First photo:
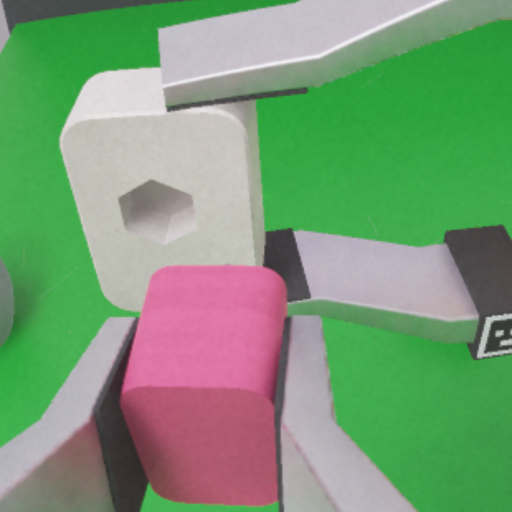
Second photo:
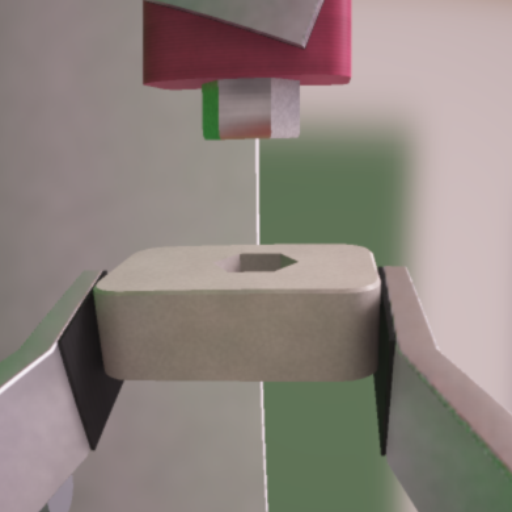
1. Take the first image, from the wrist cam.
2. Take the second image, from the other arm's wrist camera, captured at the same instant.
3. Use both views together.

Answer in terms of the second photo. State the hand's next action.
Move the grasped insert 16.4 mm to the far side. Then guide it straight in.
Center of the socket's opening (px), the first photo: (157, 213)
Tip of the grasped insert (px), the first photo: (230, 294)
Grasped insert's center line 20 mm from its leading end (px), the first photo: (215, 393)
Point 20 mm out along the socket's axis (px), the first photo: (139, 288)
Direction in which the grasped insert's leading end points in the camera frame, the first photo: [0.03, -0.83, 0.56]
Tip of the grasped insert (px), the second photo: (251, 138)
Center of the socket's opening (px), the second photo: (255, 262)
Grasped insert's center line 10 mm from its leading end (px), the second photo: (250, 74)
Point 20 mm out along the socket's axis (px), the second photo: (252, 155)
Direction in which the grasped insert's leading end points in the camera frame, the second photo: [0.00, 0.93, 0.36]
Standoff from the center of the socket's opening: 23.8 mm
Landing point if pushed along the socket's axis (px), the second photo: (255, 286)
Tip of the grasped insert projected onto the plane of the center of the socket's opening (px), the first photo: (242, 203)
